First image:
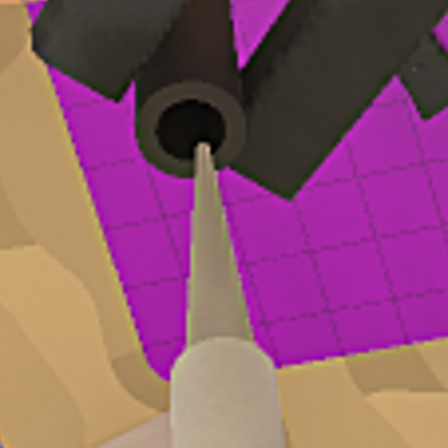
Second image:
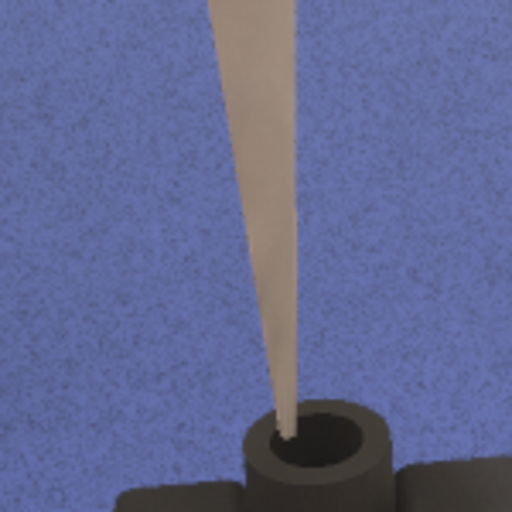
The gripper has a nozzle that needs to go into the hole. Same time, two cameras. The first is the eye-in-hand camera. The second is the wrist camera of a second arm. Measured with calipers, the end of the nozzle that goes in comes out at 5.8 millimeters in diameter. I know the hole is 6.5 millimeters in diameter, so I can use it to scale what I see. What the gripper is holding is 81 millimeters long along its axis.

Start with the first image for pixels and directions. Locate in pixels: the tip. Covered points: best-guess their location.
(203, 148)

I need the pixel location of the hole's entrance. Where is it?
(190, 130)

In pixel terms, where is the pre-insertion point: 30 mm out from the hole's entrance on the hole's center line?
(205, 326)

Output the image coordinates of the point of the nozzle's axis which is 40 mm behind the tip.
(227, 431)

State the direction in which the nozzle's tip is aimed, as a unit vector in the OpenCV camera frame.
[-0.02, -0.42, 0.91]

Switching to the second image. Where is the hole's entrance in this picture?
(316, 439)

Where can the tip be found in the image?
(288, 433)

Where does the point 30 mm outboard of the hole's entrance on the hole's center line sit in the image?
(284, 24)

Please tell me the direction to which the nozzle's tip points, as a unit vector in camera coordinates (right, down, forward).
[0.07, 0.96, 0.27]

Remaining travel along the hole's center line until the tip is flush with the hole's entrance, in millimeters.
0.1 mm

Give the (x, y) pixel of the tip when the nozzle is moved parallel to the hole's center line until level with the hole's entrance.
(288, 435)

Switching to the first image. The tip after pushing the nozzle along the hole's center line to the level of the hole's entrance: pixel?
(203, 147)

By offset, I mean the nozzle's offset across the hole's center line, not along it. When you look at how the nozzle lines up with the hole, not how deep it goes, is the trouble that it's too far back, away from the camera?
Yes

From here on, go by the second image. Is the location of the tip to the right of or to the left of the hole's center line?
left

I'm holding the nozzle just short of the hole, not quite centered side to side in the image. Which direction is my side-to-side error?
Leftward.
